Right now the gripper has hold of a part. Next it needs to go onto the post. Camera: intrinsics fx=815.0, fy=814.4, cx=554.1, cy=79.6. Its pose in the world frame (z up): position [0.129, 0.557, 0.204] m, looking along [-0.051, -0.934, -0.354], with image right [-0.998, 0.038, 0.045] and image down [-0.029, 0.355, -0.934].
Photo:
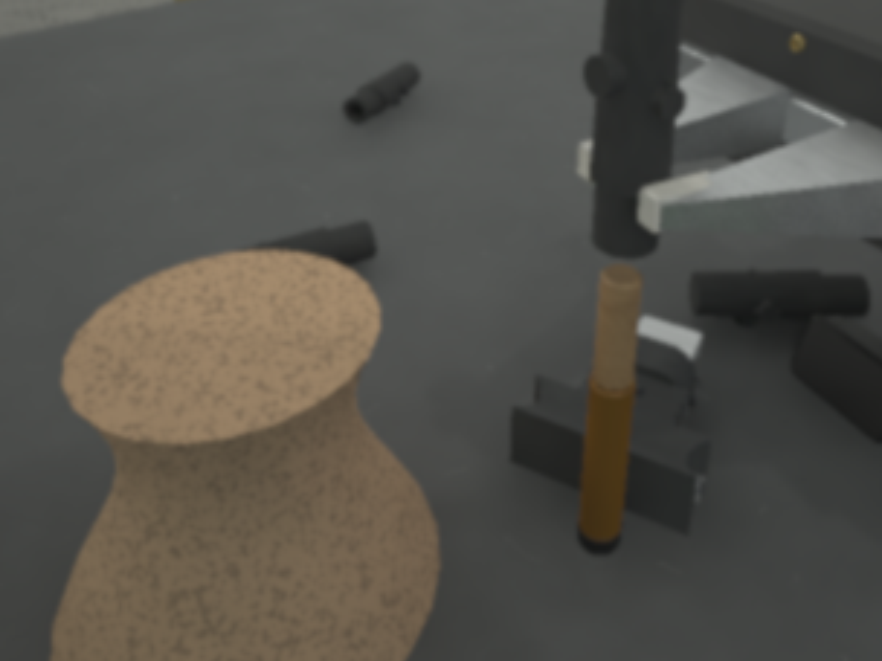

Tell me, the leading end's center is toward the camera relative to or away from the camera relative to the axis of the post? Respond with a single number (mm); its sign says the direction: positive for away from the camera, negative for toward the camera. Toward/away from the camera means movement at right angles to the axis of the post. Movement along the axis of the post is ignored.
3.9
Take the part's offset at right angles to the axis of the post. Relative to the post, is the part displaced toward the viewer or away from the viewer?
Away from the viewer
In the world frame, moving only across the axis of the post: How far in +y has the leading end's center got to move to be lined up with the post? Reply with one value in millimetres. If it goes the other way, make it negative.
3.8
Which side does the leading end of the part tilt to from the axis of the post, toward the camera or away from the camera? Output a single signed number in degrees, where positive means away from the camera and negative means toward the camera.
0.1
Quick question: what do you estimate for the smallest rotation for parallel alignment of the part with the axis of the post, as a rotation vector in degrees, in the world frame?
[0, 0, 0]
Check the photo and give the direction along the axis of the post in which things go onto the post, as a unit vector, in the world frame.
[0.00, 0.00, -1.00]
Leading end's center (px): [624, 240]
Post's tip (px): [621, 274]
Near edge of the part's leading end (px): [622, 259]
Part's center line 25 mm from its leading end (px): [632, 149]
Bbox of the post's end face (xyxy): [604, 264, 639, 284]
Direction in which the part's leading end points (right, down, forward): [-0.04, 0.93, 0.36]
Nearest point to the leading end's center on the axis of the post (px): [624, 249]
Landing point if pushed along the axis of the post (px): [622, 265]
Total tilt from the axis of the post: 0.3°
